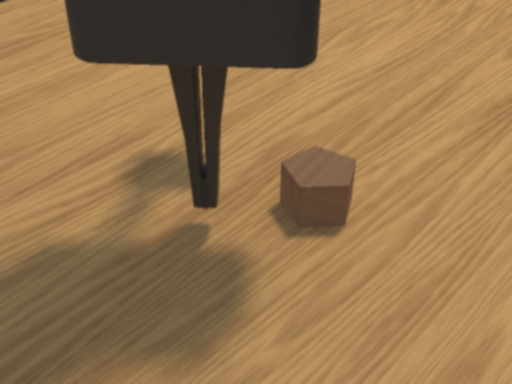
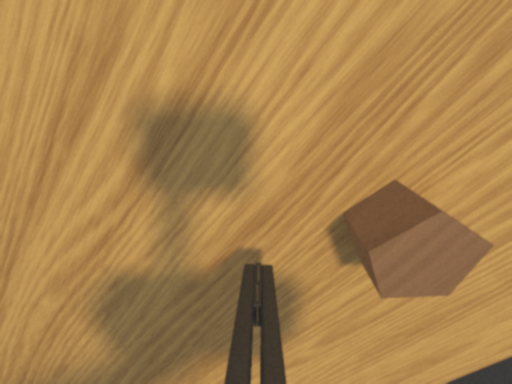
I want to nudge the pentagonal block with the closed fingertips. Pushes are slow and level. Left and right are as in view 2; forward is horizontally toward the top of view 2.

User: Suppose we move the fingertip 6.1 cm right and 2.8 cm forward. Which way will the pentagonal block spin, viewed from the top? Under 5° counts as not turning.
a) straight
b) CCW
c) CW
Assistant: c

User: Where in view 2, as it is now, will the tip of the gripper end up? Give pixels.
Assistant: (402, 228)

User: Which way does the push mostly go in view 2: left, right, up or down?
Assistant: right

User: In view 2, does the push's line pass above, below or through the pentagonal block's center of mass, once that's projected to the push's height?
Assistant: Above it

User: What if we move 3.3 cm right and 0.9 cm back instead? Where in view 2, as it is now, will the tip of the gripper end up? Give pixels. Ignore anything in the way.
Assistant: (322, 286)
